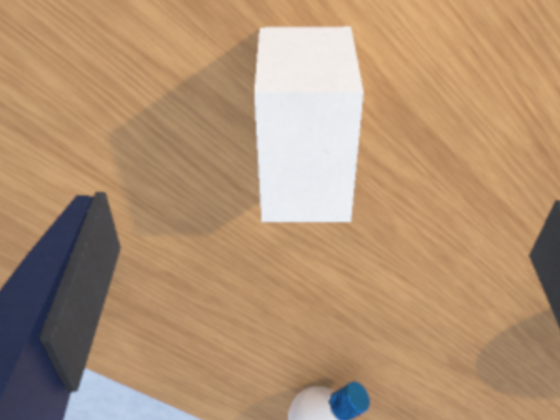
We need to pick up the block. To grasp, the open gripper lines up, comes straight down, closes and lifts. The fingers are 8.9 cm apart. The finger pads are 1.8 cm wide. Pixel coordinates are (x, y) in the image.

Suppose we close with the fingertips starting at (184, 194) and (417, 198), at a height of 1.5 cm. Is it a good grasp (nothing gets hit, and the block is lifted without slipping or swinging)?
No.
